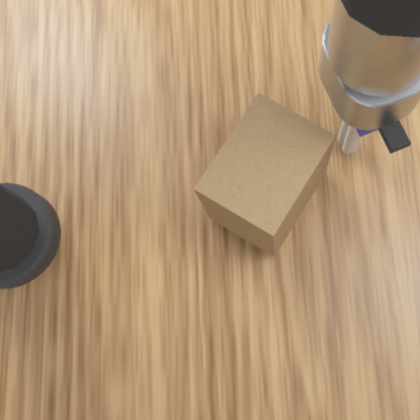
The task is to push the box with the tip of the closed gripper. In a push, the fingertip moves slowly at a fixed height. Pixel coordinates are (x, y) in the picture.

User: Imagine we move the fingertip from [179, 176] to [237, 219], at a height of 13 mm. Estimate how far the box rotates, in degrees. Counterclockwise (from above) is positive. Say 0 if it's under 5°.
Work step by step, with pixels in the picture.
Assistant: In the picture, it goes mostly right.
The center of mass is at [267, 180]. Projected to the push's height, it's at [267, 191].
The push's line passes below the center of mass.
Pushing right, below the center of mass, turns it counterclockwise.
Answer: 36
